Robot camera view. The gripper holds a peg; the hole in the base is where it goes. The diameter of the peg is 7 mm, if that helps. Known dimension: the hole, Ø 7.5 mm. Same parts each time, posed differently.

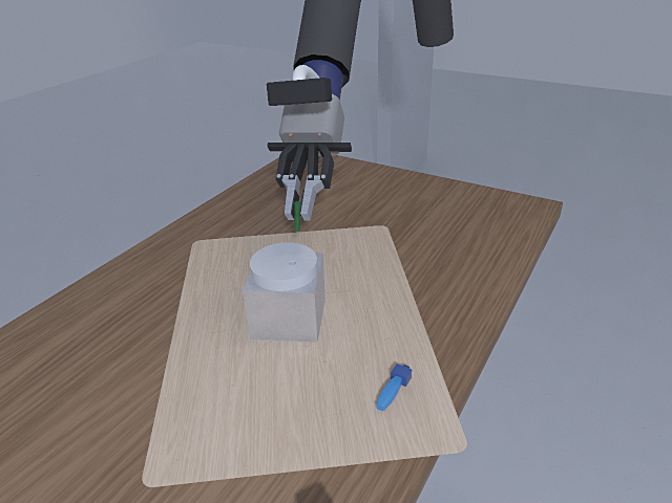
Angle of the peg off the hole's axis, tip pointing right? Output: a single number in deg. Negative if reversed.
-5

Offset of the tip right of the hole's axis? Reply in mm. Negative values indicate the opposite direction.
8.4

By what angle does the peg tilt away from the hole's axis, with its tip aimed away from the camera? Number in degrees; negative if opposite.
2

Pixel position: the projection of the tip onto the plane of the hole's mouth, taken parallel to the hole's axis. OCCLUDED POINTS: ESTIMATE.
(298, 249)

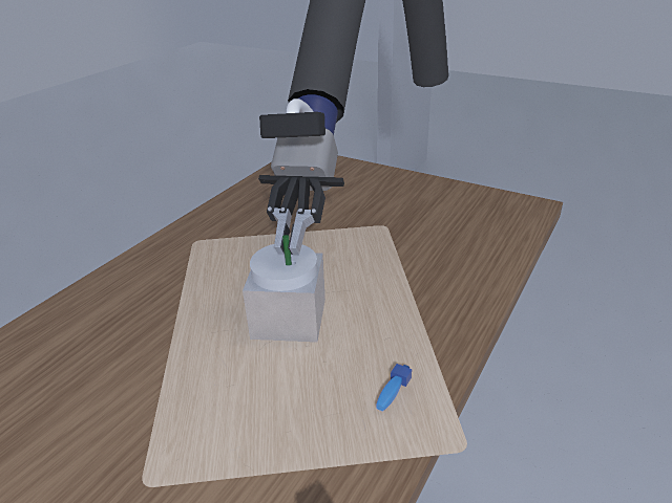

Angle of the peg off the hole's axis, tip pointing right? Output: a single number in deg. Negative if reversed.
1

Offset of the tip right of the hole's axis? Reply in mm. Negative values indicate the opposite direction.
-4.3

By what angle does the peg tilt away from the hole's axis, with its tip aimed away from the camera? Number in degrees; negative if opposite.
-4

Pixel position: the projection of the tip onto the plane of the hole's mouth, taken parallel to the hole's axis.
(288, 266)

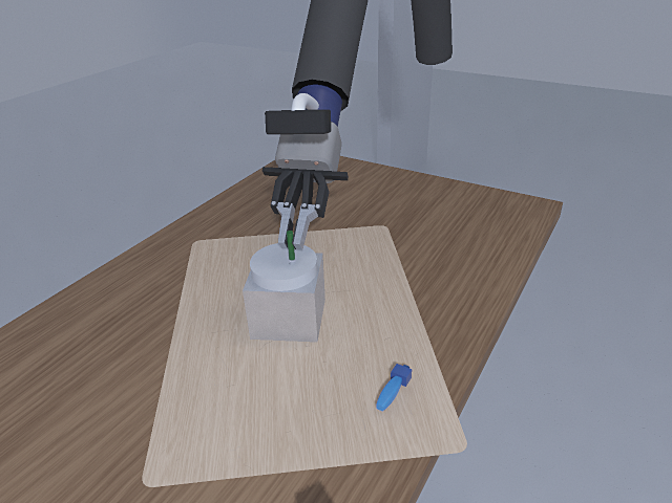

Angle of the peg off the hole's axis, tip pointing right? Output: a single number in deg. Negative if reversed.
0

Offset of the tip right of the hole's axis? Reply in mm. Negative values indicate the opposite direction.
0.0

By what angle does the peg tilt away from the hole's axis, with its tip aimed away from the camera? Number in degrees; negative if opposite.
0

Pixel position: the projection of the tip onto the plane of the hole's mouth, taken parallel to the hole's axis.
(292, 262)

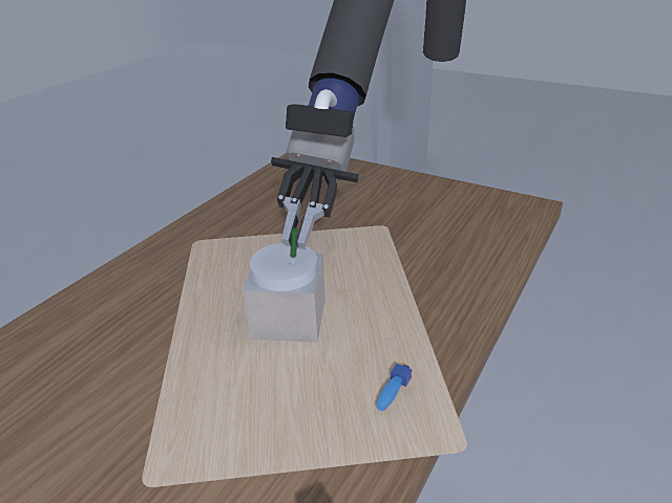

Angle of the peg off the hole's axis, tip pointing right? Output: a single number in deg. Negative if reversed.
-8

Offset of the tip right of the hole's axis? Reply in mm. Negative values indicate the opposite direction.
1.4

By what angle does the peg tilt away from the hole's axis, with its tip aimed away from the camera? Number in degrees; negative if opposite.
4

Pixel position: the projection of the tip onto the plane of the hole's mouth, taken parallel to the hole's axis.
(294, 266)

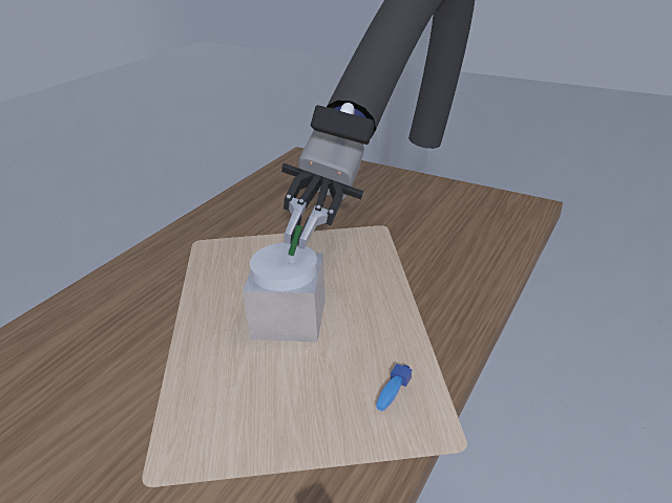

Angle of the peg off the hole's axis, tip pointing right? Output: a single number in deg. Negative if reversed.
-20

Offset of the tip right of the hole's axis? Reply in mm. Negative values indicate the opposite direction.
-0.7

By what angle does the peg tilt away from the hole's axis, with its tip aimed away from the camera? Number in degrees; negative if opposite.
-8

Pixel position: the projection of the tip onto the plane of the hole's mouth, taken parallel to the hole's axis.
(291, 263)

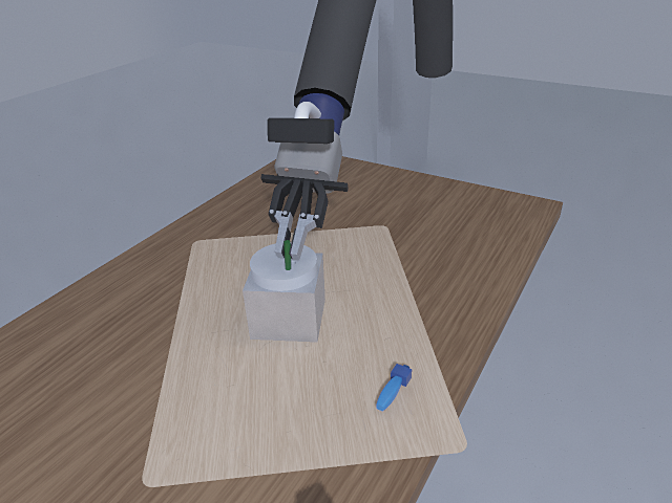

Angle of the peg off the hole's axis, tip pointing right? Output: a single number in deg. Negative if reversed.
-3

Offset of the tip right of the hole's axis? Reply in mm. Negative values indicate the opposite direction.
-5.2

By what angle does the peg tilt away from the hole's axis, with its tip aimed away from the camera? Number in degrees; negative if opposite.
0

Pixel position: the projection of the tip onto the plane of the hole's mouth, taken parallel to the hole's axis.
(288, 270)

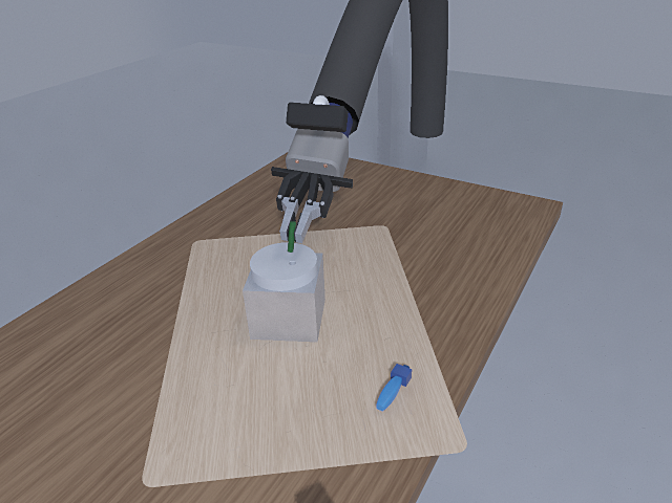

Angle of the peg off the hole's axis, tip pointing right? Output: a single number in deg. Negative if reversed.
-9

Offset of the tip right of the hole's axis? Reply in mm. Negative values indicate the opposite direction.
-1.2

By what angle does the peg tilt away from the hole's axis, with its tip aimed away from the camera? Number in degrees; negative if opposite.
-11

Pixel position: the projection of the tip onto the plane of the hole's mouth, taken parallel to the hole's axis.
(291, 258)

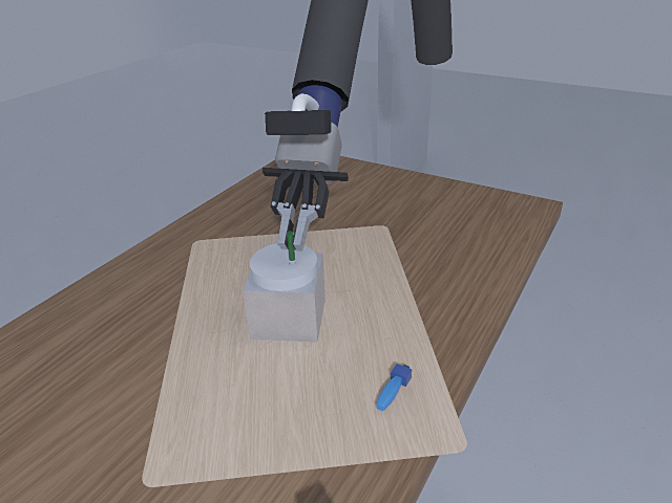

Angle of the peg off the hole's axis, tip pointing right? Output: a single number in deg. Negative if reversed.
0

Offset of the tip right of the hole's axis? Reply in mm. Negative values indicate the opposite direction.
0.0

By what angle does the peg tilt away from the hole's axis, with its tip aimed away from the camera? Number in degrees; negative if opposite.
0

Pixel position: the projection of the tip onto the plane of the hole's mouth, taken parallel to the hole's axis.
(292, 262)
